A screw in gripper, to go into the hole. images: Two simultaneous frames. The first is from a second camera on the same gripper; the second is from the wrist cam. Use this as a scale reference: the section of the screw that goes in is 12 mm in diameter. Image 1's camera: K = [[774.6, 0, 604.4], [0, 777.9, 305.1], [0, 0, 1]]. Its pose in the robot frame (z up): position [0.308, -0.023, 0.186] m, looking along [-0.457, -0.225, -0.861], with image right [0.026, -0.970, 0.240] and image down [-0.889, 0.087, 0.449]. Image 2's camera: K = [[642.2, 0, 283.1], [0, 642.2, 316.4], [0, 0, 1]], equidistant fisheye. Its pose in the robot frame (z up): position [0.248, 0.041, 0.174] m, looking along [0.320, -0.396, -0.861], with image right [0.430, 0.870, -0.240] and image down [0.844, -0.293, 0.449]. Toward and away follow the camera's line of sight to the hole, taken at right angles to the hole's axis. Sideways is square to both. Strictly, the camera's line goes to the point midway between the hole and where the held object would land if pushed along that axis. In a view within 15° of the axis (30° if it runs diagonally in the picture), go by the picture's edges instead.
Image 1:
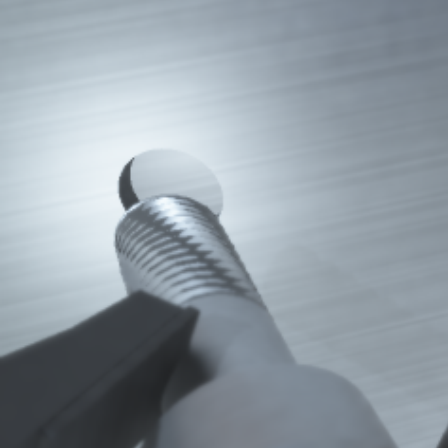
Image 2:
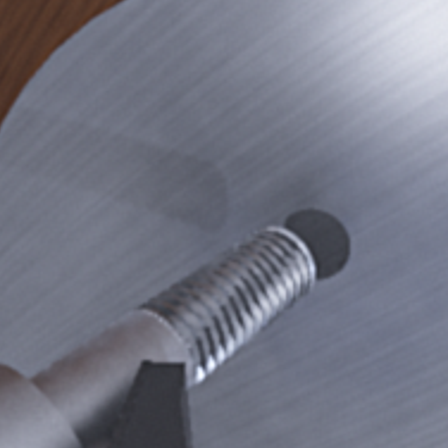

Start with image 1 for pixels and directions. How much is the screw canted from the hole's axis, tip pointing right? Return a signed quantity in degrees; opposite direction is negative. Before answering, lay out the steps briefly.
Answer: Tip at [169, 238]
30 mm back along its center line: [223, 365]
If it were straight, that would be at [86, 366]
The difference has a component of 124.1 px right
At about 12.07 px/mm, that's 124.1 / 12.07 = 10.3 mm
Its tail end leans asin(10.3 / 30) = 20° that way, so its tip points left
=> -20
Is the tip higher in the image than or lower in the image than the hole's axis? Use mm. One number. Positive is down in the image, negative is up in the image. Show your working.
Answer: Tip at [169, 238], hole at [171, 194]
Gap along the axis ≈ 10.6 mm
Pushed straight in, it lands at [189, 208]
Its miss has a component of 15.1 px down in the image
Scale that way ≈ 7.45 px/mm
Offset = 15.1 / 7.45 = 2.0 mm
=> 2.0
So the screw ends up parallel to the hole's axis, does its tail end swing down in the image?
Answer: no
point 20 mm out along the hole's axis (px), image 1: [127, 254]
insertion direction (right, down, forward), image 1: [-0.24, -0.45, 0.86]
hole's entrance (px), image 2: [312, 245]
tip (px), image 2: [282, 262]
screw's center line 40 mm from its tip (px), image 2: [75, 412]
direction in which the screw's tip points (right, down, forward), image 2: [0.56, -0.46, 0.69]
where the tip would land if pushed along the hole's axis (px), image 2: [298, 238]
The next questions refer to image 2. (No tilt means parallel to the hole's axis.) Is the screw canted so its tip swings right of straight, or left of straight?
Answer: Right
